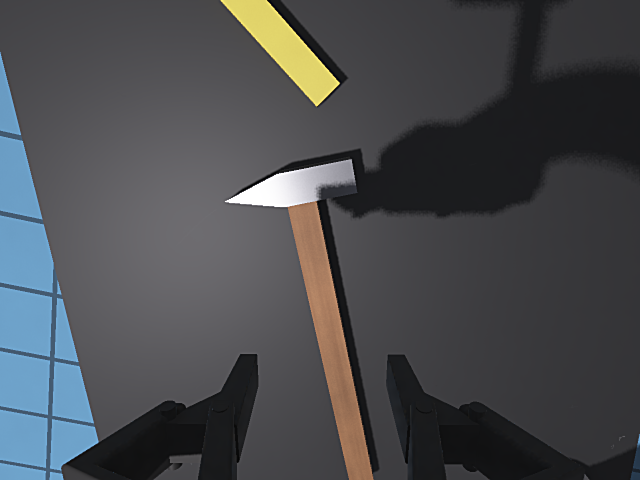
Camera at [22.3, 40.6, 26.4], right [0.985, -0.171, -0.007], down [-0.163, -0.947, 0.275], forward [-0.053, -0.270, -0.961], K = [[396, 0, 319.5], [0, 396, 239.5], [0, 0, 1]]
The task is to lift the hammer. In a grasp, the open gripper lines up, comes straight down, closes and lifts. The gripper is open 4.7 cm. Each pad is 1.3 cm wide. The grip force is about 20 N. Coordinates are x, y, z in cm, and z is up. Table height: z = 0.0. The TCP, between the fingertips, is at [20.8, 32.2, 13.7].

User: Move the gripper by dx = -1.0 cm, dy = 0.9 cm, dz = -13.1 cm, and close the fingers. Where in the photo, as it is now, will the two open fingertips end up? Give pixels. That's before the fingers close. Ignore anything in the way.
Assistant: [271, 246] and [340, 246]

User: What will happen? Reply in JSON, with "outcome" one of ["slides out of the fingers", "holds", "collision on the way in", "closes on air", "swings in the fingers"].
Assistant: {"outcome": "holds"}
